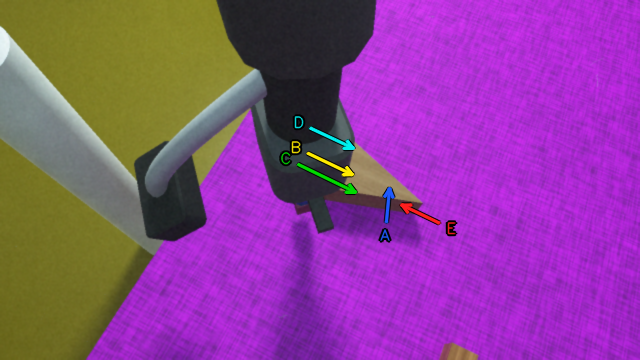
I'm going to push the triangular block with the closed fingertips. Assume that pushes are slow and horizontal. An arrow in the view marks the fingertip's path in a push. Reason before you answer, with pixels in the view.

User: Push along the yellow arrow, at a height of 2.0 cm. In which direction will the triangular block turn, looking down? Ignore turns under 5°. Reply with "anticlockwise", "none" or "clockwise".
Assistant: Center of mass: (360, 180)
Path: (308, 153) to (352, 174)
The line of the push goes through the center of mass.
That leaves almost no lever to turn it.
Answer: none
